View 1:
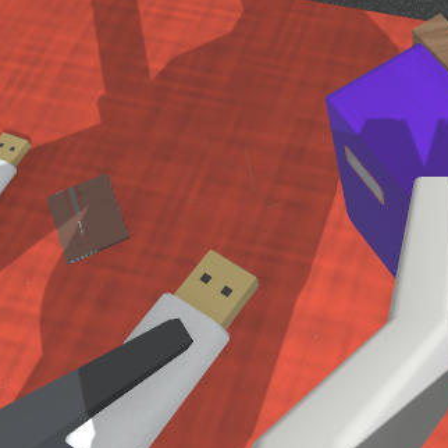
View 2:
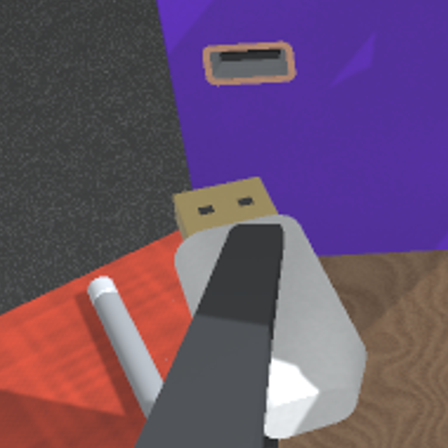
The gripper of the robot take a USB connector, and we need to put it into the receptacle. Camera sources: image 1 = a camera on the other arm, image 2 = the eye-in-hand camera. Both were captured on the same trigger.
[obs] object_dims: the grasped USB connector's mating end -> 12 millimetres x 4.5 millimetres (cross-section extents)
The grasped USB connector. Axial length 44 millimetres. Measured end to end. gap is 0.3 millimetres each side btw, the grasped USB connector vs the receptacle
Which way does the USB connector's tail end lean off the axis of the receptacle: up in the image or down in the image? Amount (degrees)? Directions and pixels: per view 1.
Down, 20°
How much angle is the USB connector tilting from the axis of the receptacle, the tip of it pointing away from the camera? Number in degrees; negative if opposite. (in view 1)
11
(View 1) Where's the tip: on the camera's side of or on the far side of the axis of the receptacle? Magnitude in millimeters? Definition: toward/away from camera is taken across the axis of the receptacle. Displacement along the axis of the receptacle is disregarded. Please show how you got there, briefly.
View 1: tip at [235, 266], receptacle at [364, 175]
View 2: tip at [217, 198], receptacle at [249, 63]
Let g be the gap along the axis, d the offset away from view 1's camera, and s the offset downward in view 1
s ≈ 1.8 mm
In view 1 it looks 32.6 mm out along the axis: 0.97 g + 0.23 d = 32.6
In view 2 it looks 19.0 mm out along the axis: 0.48 g + 0.87 d + 0.07 s = 19.0
Solving: g = 32.7 mm, d = 3.6 mm
=> Far side, 3.6 mm
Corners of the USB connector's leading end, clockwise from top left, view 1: [210, 248], [257, 276], [260, 285], [214, 256]
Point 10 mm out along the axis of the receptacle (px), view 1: [325, 199]
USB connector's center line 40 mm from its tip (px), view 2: [300, 390]
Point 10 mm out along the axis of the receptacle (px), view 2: [239, 93]
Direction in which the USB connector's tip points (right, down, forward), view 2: [-0.38, -0.39, 0.84]
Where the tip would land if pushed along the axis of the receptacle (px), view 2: [252, 85]
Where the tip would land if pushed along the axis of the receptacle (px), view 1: [365, 184]
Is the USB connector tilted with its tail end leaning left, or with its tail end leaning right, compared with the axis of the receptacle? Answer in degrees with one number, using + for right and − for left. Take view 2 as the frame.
21
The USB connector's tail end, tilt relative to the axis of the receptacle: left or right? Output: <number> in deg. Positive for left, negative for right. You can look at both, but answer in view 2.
-21
